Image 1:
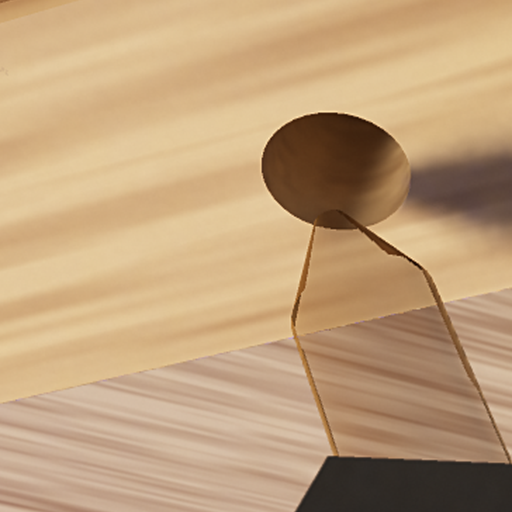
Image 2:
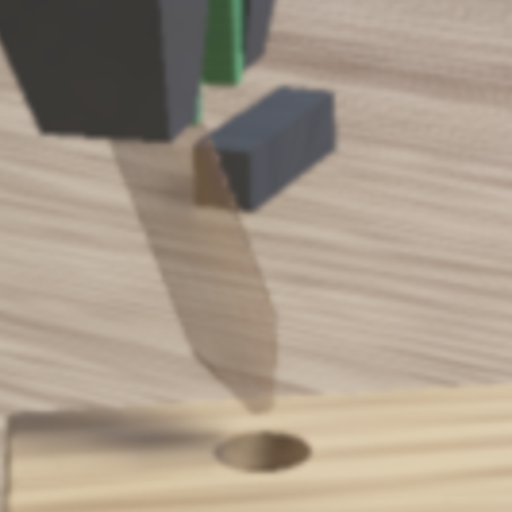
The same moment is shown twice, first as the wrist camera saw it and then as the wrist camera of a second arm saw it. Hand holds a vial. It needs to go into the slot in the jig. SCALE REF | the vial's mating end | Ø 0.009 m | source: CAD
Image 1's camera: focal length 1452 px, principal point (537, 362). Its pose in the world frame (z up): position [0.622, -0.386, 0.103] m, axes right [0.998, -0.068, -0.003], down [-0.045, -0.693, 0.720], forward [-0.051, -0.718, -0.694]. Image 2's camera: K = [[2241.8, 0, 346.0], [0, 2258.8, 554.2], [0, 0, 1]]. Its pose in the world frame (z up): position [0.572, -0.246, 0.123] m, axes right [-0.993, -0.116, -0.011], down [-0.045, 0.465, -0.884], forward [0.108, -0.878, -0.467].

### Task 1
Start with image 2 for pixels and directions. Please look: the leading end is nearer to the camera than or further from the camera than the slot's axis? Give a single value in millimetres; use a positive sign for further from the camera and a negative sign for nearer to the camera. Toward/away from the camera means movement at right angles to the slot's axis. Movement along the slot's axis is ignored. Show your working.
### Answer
Image 2: leading end at (264, 410), slot at (263, 452)
Image 1: leading end at (331, 223), slot at (336, 173)
Let g be the gap along the axis, d the offset away from image 2's camera, and s the offset to the right in image 2
s ≈ 0.2 mm
In image 2 it looks 4.0 mm out along the axis: 0.91 g + 0.43 d = 4.0
In image 1 it looks 0.2 mm across the axis (right is positive): 0.44 d - 0.9 s = 0.2
Solving: g = 4.0 mm, d = 0.9 mm
Answer: 0.9

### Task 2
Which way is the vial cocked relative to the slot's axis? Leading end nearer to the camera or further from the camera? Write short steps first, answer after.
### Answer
If it were straight, the vial would be seen about 66° from end-on
It's seen about 74° from end-on
Its tail end leans 74 - 66 = 8° further from the camera, so its leading end points nearer to the camera
Answer: Nearer

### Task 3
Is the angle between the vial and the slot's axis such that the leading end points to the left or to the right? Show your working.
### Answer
Leading end at (264, 410)
20 mm back along its center line: (190, 220)
If it were straight, that would be at (258, 215)
The difference has a component of 68.0 px to the left
At about 10.56 px/mm, that's 68.0 / 10.56 = 6.4 mm
Its tail end leans asin(6.4 / 20) = 19° that way, so its leading end points to the right
Answer: Right

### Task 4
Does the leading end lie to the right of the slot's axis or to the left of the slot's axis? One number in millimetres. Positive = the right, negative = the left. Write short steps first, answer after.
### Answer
Leading end at (264, 410), slot at (263, 452)
Gap along the axis ≈ 4.1 mm
Pushed straight in, it lands at (265, 448)
Its miss has a component of 2.0 px to the right
Scale that way ≈ 10.1 px/mm
Offset = 2.0 / 10.1 = 0.2 mm
Answer: 0.2
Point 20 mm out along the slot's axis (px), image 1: (300, 399)
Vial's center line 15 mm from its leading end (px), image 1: (396, 393)
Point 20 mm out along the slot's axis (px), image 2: (257, 259)
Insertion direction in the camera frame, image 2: [0.01, 0.88, 0.47]
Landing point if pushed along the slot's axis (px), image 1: (337, 182)

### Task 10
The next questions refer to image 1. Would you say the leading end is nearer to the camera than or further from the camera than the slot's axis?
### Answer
Further

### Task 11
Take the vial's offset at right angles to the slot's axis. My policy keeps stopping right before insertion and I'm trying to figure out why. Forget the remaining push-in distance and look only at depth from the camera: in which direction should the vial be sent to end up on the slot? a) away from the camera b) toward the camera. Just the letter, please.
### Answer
b
